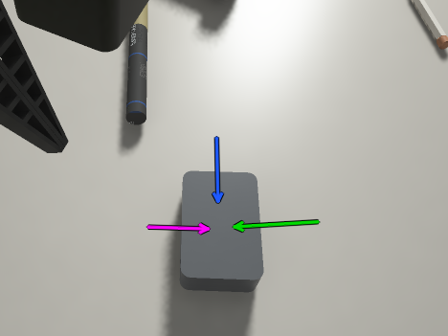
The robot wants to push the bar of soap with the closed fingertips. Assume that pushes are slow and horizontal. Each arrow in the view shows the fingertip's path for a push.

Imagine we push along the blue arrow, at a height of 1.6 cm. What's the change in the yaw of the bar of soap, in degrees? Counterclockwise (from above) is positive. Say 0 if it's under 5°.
0
